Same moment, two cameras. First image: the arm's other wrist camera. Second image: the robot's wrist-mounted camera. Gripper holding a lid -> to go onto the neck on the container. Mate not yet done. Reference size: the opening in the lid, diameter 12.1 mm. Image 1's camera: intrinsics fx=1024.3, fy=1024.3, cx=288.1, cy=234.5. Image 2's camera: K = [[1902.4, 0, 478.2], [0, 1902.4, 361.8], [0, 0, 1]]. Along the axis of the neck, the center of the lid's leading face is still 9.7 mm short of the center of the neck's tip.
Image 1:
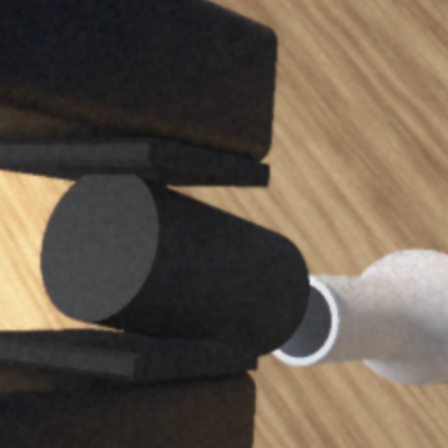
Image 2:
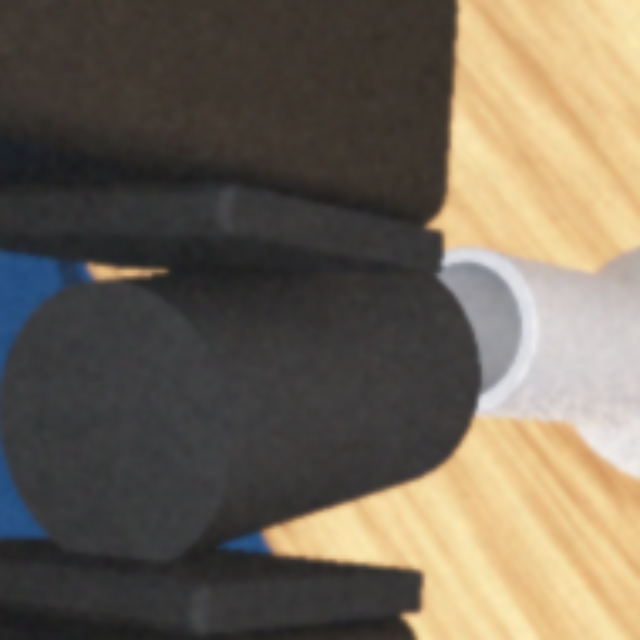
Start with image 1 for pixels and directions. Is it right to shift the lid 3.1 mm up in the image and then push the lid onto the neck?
Not yet. That move goes the wrong way. Tilt the lid's rear end 9.7° down in the image and 2.5° towards the camera, pivoting on its leading end. Move the lid 3.1 mm down in the image. Then slide it straight on.
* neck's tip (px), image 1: (298, 320)
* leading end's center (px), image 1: (256, 293)
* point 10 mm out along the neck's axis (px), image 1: (254, 321)
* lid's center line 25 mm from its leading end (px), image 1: (104, 245)
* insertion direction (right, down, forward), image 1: [0.51, 0.06, 0.86]
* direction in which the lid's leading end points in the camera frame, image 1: [0.54, 0.22, 0.81]
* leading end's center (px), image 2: (378, 368)
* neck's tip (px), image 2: (461, 330)
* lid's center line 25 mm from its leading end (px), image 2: (124, 423)
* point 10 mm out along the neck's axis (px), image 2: (377, 318)
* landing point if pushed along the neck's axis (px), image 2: (460, 376)
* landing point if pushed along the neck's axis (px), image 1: (299, 294)
